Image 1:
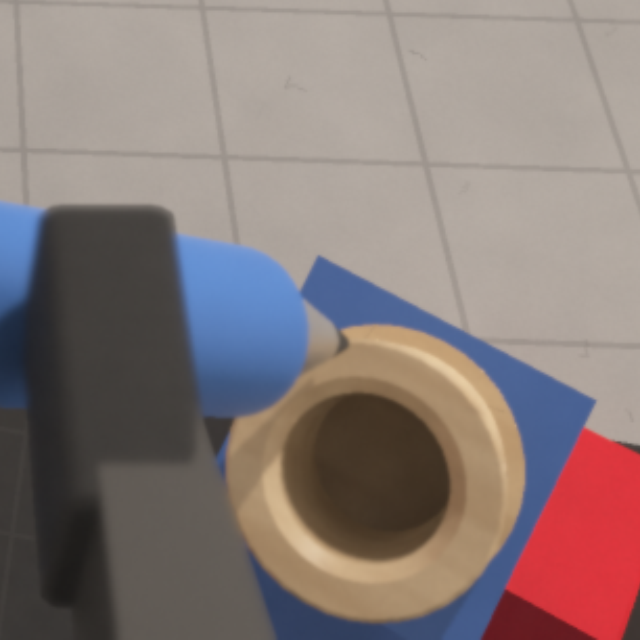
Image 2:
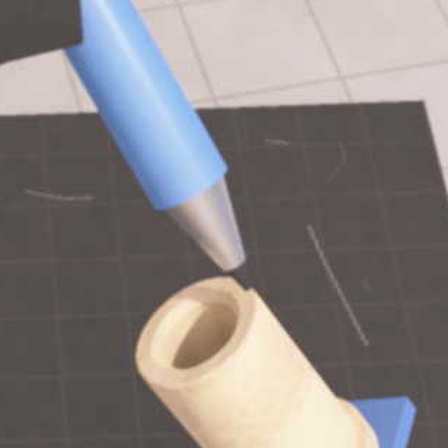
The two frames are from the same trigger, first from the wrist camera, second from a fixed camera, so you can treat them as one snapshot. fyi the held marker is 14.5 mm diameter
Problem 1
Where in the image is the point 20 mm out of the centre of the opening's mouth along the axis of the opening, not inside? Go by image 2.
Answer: (138, 259)
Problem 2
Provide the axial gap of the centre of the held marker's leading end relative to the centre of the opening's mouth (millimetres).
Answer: 2
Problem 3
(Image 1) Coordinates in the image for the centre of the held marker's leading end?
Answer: (342, 342)
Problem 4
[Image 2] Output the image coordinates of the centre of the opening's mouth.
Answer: (195, 330)
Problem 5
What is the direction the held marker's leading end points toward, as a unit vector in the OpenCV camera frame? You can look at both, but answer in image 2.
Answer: [0.50, 0.84, 0.21]
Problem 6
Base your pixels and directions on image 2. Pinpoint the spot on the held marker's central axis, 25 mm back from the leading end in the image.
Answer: (180, 171)
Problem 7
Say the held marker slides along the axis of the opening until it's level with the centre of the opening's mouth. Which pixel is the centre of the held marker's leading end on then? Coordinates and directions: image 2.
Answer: (253, 295)
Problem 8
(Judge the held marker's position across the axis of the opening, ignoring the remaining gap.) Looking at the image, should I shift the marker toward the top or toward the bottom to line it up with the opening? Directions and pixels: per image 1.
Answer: Shift it toward the bottom of the image.
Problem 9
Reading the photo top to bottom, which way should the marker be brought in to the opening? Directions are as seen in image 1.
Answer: Toward the bottom
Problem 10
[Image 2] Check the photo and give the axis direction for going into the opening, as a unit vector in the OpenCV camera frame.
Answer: [0.55, 0.65, 0.53]
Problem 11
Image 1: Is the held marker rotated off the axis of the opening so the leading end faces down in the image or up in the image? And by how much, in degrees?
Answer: 2° down
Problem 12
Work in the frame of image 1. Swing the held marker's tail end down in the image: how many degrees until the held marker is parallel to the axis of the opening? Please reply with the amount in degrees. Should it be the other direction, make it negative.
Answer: 2
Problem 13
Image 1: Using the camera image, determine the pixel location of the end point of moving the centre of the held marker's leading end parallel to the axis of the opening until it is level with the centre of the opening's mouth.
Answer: (343, 342)
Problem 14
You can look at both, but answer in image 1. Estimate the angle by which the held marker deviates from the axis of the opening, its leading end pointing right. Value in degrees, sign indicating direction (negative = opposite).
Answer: 21
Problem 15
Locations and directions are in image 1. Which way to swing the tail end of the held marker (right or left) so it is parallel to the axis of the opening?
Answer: right
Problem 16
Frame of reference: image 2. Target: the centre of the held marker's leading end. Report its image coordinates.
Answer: (248, 289)
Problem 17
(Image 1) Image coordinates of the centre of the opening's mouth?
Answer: (362, 478)
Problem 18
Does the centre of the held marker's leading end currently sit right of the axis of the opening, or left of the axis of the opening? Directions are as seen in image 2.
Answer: right
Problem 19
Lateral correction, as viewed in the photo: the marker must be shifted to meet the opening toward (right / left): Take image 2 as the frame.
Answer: Left
